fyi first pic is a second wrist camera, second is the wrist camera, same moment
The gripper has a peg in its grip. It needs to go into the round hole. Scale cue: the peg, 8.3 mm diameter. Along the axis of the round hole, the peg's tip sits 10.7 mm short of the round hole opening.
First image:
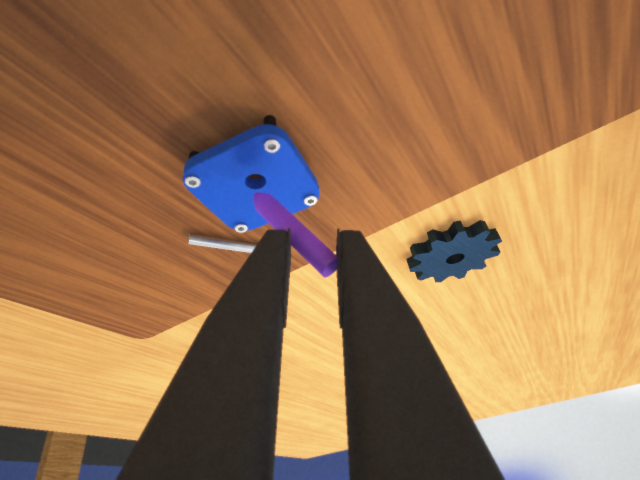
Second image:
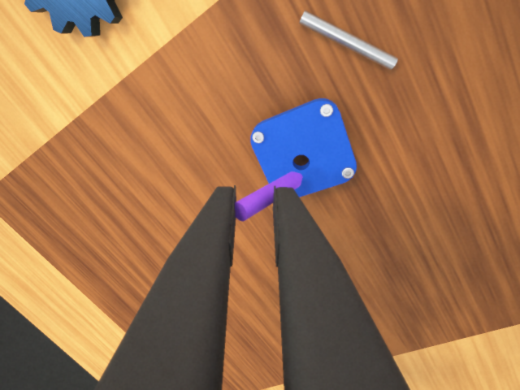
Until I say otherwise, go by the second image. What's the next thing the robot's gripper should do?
Tilt the peg's back end 33.2 degrees to the right, pivoting on its tip. Shift the peg 1 mm to the right and 3 mm nearer to the camera. Then guide it straight in.
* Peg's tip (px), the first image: (256, 195)
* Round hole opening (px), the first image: (255, 181)
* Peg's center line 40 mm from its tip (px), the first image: (324, 261)
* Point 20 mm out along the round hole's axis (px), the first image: (257, 219)
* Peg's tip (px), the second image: (299, 176)
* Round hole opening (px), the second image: (301, 162)
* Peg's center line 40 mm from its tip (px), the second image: (245, 208)
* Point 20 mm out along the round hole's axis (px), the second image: (300, 178)
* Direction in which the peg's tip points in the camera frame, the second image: [0.65, -0.37, 0.66]
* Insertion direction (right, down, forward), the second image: [0.13, -0.47, 0.88]
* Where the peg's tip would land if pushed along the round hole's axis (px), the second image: (299, 167)
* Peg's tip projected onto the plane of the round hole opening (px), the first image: (255, 176)
